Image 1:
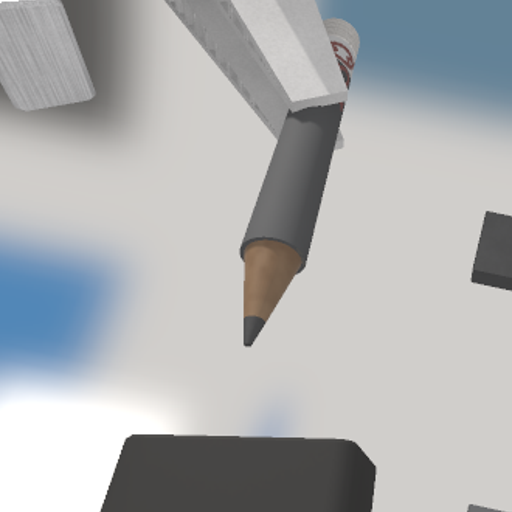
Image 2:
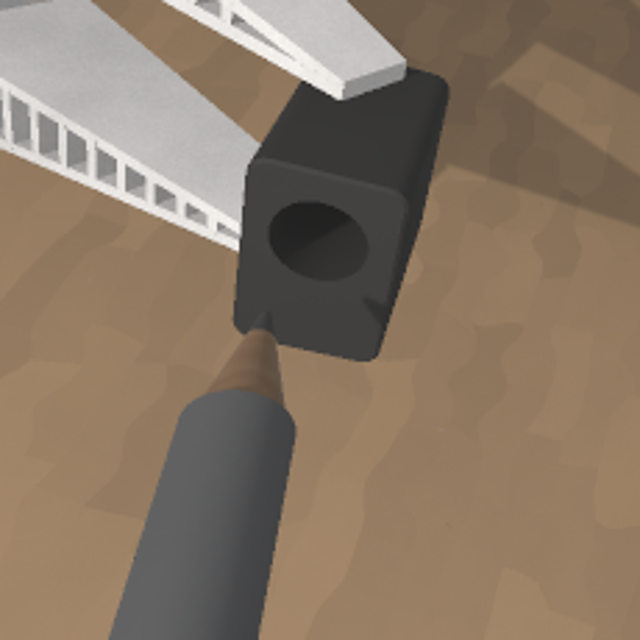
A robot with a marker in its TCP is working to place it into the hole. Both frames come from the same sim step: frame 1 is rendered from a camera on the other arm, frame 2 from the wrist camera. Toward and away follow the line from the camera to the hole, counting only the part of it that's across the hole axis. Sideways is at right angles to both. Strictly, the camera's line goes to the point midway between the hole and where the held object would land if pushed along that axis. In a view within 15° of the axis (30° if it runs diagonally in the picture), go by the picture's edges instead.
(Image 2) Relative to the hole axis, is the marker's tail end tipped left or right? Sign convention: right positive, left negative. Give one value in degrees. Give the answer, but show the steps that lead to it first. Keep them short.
Leading end at (266, 314)
30 mm back along its center line: (225, 480)
If it were straight, that would be at (186, 480)
The difference has a component of 35.5 px right
At about 8.85 px/mm, that's 35.5 / 8.85 = 4.0 mm
Its tail end leans asin(4.0 / 30) = 8° that way, so its leading end points left
Answer: 8
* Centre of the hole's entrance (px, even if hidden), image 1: (230, 450)
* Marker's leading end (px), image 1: (247, 345)
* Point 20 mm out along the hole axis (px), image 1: (256, 346)
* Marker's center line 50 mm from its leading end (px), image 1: (298, 172)
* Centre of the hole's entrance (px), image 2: (318, 242)
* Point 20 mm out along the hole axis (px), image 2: (280, 324)
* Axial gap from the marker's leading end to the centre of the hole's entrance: 19.4 mm
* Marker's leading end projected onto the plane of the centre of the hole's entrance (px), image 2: (305, 235)
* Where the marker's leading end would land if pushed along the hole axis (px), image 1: (221, 448)
